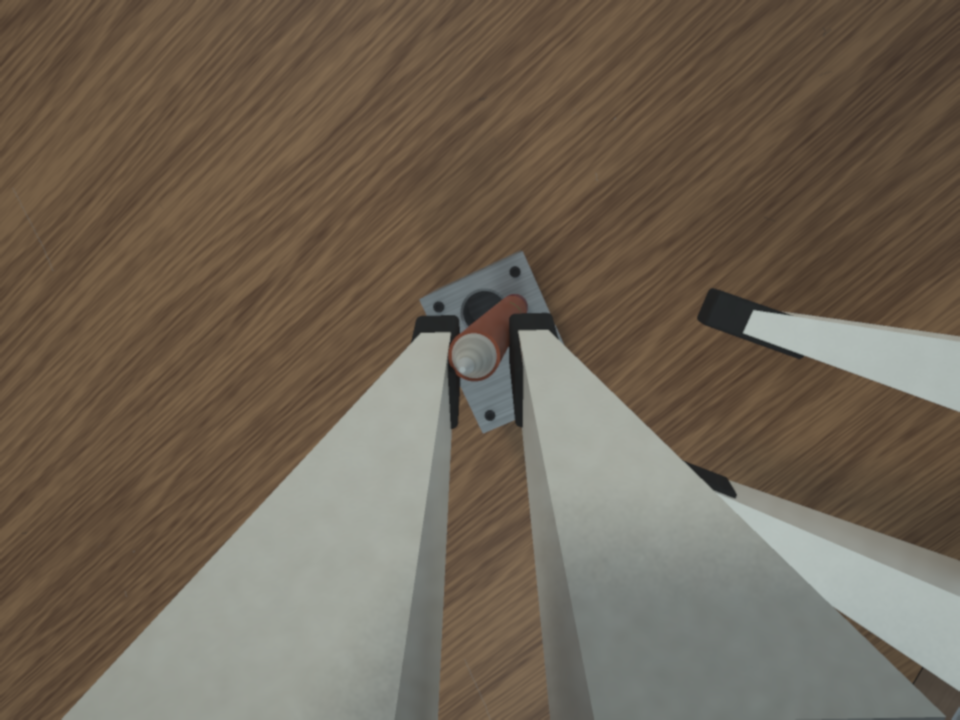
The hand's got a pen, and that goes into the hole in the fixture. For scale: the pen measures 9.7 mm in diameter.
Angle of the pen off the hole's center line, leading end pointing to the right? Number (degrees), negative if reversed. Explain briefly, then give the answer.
Leading end at (514, 307)
50 mm back along its center line: (502, 321)
If it were straight, that would be at (515, 325)
The difference has a component of 13.1 px to the left
At about 3.57 px/mm, that's 13.1 / 3.57 = 3.7 mm
Its back end leans asin(3.7 / 50) = 4° that way, so its leading end points to the right
Answer: 4

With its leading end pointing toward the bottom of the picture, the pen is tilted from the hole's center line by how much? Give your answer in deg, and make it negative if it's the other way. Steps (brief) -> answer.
Leading end at (514, 307)
50 mm back along its center line: (502, 321)
If it were straight, that would be at (515, 325)
The difference has a component of 3.1 px toward the top of the picture
At about 3.55 px/mm, that's 3.1 / 3.55 = 0.9 mm
Its back end leans asin(0.9 / 50) = 1° that way, so its leading end points toward the bottom of the picture
Answer: 1

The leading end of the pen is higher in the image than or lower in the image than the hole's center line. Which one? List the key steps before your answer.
Leading end at (514, 307), hole at (484, 313)
Gap along the axis ≈ 3.6 mm
Pushed straight in, it lands at (514, 306)
Its miss has a component of 7.1 px toward the top of the picture
Scale that way ≈ 2.72 px/mm
Offset = 7.1 / 2.72 = 2.6 mm
Answer: higher

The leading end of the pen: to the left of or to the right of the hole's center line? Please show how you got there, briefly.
Leading end at (514, 307), hole at (484, 313)
Gap along the axis ≈ 3.6 mm
Pushed straight in, it lands at (514, 306)
Its miss has a component of 29.9 px to the right
Scale that way ≈ 2.73 px/mm
Offset = 29.9 / 2.73 = 11.0 mm
Answer: right

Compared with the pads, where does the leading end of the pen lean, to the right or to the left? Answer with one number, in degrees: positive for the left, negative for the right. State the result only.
-7

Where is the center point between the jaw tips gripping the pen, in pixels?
(484, 341)

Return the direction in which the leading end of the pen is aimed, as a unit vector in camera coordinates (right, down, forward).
[0.12, -0.17, 0.98]
